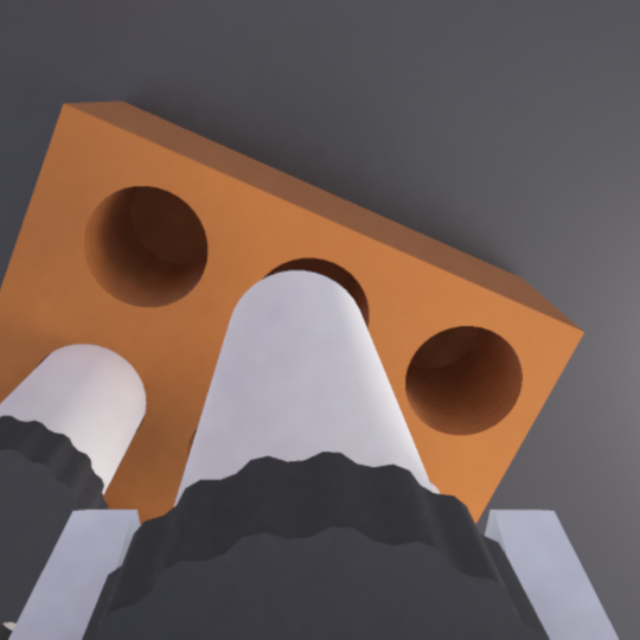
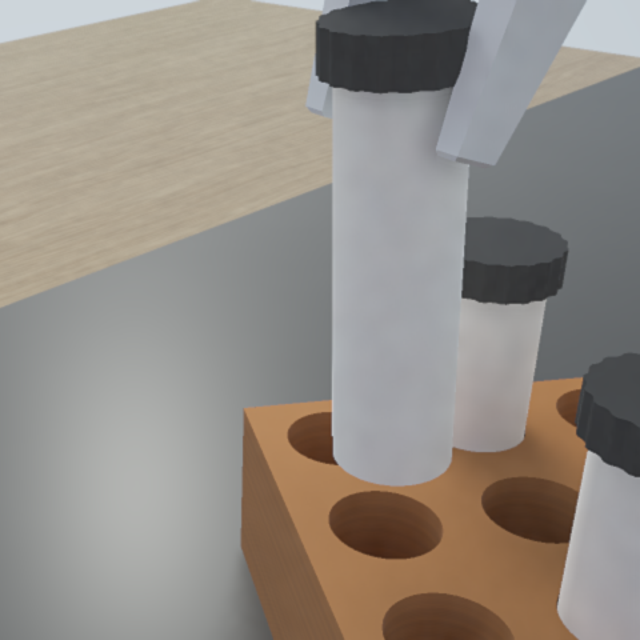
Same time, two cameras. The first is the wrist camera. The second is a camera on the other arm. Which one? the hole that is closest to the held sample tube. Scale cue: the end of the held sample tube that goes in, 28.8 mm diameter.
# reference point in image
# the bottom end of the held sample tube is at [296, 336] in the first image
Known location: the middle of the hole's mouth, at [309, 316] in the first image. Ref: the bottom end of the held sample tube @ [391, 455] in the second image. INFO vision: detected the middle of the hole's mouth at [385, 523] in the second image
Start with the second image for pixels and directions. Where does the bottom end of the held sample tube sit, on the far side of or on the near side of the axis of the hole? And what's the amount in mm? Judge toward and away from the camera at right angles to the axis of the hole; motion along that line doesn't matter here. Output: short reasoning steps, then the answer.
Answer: The second image: leading end at [391, 455], hole at [385, 523]
The first image: leading end at [296, 336], hole at [309, 316]
Let g be the gap along the axis, d the offset away from the second image's camera, and s the offset to the right in the second image
s ≈ -0.1 mm
In the second image it looks 17.1 mm out along the axis: 0.8 g + 0.6 d = 17.1
In the first image it looks -2.7 mm across the axis (right is positive): 0.69 d - 0.73 s = -2.7
Solving: g = 24.4 mm, d = -4.0 mm
Answer: Near side, 4.0 mm

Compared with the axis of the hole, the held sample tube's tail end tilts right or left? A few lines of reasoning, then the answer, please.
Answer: Leading end at [391, 455]
50 mm back along its center line: [396, 276]
If it were straight, that would be at [408, 275]
The difference has a component of 12.1 px left
At about 4.5 px/mm, that's 12.1 / 4.5 = 2.7 mm
Its tail end leans asin(2.7 / 50) = 3° that way, so its leading end points right
Answer: Left
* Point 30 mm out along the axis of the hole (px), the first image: [309, 358]
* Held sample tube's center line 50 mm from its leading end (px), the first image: [301, 428]
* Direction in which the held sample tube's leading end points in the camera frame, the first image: [-0.04, -0.22, 0.97]
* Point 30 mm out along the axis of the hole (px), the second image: [394, 428]
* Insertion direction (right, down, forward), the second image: [0.05, 0.89, 0.45]
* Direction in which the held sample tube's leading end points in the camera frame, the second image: [0.11, 0.89, 0.45]
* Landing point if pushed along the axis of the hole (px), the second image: [383, 532]
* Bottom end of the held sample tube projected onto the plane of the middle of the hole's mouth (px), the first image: [298, 305]
